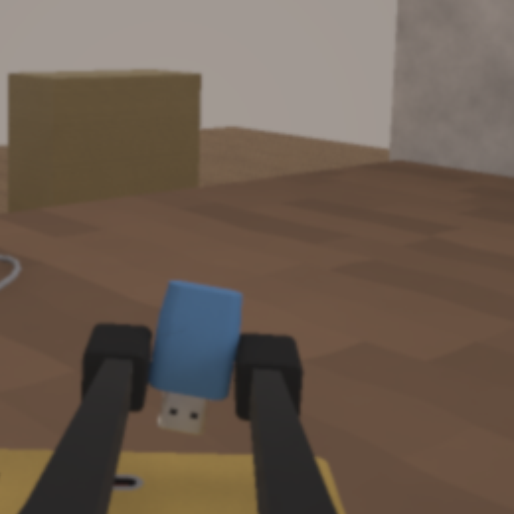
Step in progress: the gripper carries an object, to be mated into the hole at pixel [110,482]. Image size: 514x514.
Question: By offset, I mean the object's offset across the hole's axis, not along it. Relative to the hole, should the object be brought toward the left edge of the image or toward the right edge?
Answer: It should be brought toward the left edge.
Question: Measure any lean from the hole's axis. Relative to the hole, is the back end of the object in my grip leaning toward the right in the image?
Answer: Yes
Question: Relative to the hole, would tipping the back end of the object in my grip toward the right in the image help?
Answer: No
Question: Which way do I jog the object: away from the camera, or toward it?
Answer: toward
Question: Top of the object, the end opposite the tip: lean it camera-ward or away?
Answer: Camera-ward
